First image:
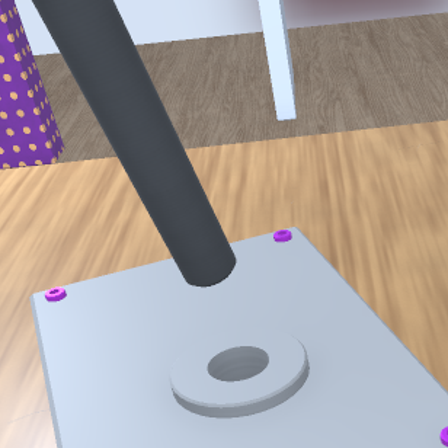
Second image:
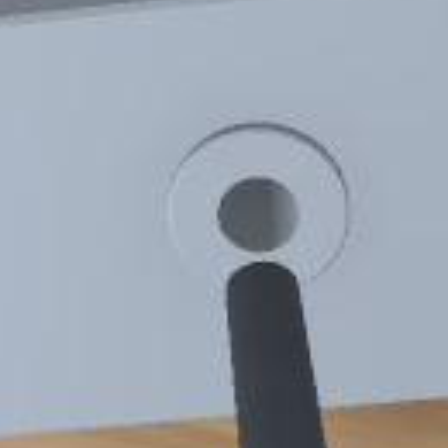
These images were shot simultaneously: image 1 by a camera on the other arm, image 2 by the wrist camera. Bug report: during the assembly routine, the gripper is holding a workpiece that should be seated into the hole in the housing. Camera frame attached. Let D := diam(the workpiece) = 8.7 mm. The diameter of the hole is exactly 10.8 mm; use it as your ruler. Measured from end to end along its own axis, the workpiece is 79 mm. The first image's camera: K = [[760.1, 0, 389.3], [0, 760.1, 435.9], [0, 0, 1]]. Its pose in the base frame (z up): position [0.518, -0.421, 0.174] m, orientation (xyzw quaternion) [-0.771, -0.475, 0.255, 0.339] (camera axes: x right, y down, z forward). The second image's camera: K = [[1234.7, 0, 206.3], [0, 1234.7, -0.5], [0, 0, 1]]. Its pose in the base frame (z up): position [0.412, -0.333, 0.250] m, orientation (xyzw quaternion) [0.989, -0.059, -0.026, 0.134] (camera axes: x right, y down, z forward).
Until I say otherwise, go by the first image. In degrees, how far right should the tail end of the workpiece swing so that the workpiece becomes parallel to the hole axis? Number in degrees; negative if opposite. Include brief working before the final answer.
Tip at (212, 273)
30 mm back along its center line: (118, 88)
If it were straight, that would be at (163, 70)
The difference has a component of 47.8 px left
At about 7.77 px/mm, that's 47.8 / 7.77 = 6.2 mm
Its tail end leans asin(6.2 / 30) = 12° that way, so its tip points right
=> 12
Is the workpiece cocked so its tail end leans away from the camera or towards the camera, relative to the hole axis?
towards
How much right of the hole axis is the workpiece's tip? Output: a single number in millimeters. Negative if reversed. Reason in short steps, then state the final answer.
Tip at (212, 273), hole at (238, 363)
Gap along the axis ≈ 17.6 mm
Pushed straight in, it lands at (235, 364)
Its miss has a component of 3.5 px left
Scale that way ≈ 5.84 px/mm
Offset = 3.5 / 5.84 = 0.6 mm
=> -0.6
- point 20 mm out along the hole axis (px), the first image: (213, 258)
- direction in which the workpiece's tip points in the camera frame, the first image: [0.24, 0.65, 0.72]
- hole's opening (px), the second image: (258, 215)
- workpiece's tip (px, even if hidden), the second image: (261, 284)
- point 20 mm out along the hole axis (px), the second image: (259, 290)
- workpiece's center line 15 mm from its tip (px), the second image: (273, 377)
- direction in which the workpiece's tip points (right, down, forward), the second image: [-0.05, -0.46, 0.89]
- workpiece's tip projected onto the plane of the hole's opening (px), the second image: (260, 219)
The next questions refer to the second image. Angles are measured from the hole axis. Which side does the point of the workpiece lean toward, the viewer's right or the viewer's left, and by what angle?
The viewer's left, 4°
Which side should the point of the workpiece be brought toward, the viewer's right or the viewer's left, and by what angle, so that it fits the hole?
The viewer's right, 4°
